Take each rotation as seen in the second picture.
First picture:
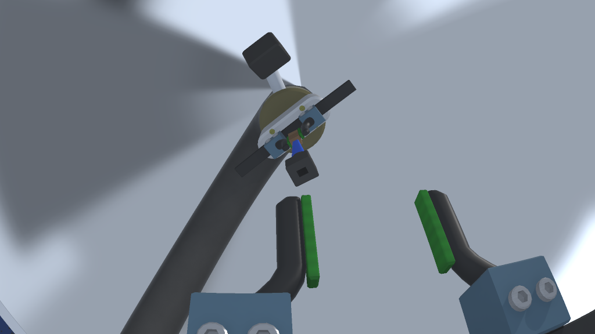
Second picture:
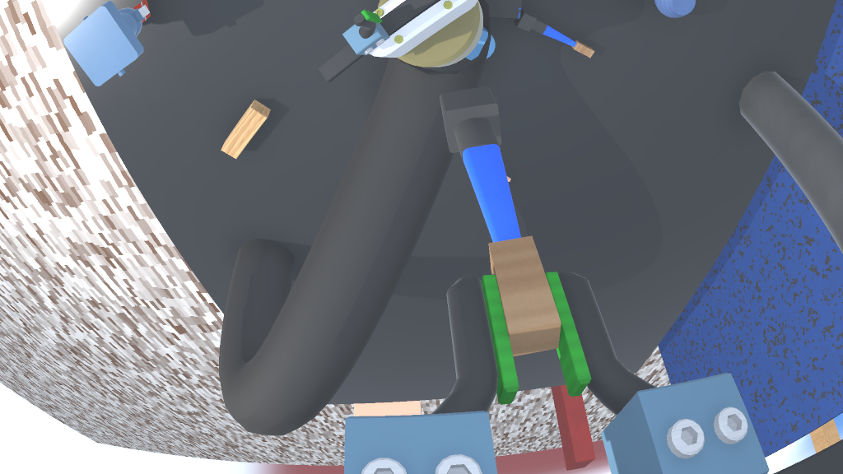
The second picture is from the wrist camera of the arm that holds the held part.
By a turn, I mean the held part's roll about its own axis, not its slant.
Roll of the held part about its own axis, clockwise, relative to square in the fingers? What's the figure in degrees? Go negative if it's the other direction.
-11
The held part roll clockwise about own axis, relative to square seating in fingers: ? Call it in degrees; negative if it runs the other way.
-11
